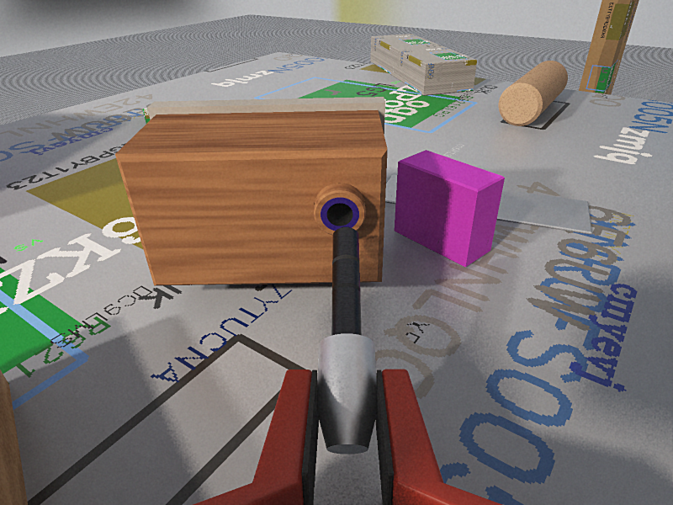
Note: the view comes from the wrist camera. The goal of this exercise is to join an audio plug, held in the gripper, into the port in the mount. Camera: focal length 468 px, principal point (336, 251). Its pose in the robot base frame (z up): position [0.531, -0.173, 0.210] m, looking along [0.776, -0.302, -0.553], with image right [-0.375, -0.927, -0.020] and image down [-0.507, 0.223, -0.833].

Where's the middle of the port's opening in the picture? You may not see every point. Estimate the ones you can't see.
(339, 214)
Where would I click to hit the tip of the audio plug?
(345, 232)
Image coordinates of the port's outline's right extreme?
(353, 214)
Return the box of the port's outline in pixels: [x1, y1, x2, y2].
[326, 203, 352, 226]
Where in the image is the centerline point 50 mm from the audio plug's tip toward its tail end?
(347, 447)
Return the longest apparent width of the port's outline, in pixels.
26 px
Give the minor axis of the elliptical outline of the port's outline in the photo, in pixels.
23 px
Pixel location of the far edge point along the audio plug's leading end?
(345, 237)
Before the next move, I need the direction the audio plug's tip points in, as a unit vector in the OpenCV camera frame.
[0.01, -0.81, 0.58]
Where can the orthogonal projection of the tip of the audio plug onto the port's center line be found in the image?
(339, 223)
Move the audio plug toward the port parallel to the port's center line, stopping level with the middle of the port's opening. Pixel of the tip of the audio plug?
(345, 223)
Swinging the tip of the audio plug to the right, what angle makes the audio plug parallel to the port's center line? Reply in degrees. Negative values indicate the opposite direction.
-1
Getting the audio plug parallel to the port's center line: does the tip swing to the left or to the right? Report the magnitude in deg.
left, 1°
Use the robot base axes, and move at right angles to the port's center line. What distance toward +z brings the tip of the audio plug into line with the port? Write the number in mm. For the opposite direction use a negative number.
3
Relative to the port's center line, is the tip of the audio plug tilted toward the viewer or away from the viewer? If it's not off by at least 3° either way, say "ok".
toward
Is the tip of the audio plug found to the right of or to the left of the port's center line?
right
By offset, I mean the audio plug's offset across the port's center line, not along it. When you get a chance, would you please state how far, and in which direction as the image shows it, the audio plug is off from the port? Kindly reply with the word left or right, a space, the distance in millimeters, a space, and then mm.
right 1 mm
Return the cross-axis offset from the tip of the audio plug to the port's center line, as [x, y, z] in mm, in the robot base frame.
[0.5, 1.3, 2.6]
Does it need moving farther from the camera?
No.
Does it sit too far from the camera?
Yes.
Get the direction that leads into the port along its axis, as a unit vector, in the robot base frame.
[0.93, -0.37, 0.00]
